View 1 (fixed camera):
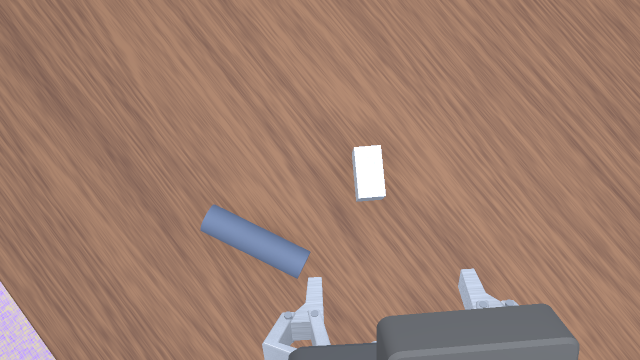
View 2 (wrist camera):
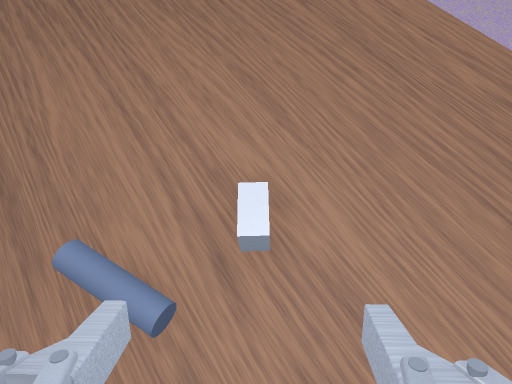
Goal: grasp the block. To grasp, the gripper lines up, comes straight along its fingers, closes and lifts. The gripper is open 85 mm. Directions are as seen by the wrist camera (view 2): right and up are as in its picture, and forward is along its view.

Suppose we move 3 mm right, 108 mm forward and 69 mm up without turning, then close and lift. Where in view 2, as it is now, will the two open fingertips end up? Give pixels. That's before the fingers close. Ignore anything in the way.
(193, 160) and (315, 159)

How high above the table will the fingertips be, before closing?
35 mm

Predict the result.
The fingers miss it, and close on air.
